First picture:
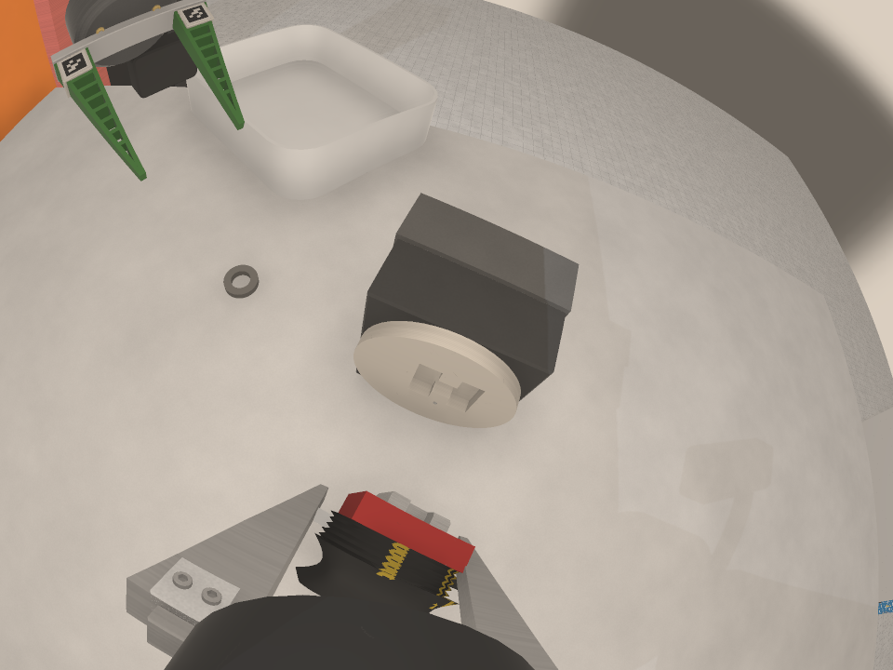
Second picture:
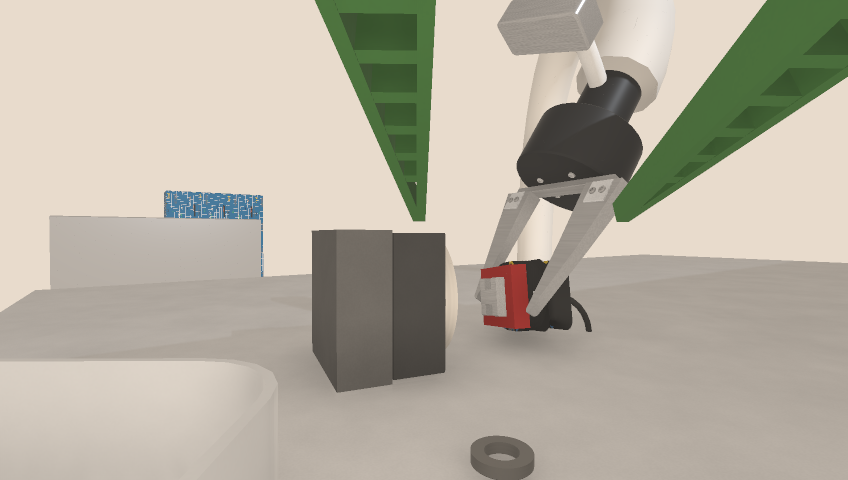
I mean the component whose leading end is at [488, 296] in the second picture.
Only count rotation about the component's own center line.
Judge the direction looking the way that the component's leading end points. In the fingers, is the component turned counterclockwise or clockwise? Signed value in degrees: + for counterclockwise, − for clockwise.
-8.6
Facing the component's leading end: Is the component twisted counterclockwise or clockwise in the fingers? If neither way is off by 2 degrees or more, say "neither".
Counterclockwise
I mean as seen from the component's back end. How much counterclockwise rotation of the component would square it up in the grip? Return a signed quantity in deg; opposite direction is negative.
8.6
